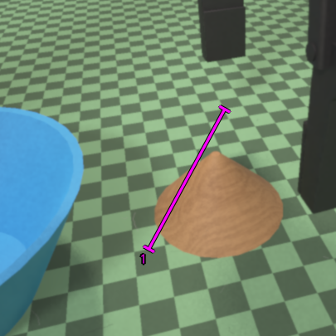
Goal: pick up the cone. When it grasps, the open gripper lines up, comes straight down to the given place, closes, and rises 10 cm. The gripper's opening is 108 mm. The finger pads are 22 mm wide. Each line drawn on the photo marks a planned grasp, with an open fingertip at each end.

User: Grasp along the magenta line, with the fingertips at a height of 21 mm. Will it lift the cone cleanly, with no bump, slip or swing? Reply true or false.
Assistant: false
